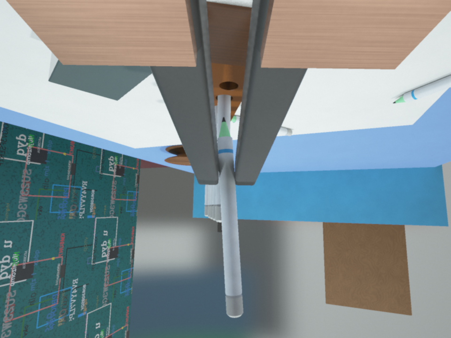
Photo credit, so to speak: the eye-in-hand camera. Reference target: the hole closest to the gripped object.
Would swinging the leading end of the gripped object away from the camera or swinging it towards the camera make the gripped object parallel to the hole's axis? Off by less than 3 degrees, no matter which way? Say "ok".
ok
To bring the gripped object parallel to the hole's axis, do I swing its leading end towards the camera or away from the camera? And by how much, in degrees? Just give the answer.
Towards, 1 degree
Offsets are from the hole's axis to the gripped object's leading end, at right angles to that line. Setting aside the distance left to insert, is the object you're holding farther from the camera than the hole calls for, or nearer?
Nearer
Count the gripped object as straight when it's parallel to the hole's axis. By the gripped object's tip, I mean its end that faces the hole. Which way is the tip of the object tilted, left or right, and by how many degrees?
Left, 4 degrees
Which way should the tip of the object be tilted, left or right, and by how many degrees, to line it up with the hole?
Right, 4 degrees
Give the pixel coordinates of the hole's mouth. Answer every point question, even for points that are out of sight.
[228, 86]
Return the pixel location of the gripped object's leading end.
[223, 117]
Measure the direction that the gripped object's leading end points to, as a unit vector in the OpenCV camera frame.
[-0.06, -0.99, 0.15]
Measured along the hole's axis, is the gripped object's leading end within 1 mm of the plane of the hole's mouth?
No
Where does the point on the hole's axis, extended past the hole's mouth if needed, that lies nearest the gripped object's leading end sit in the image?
[228, 118]
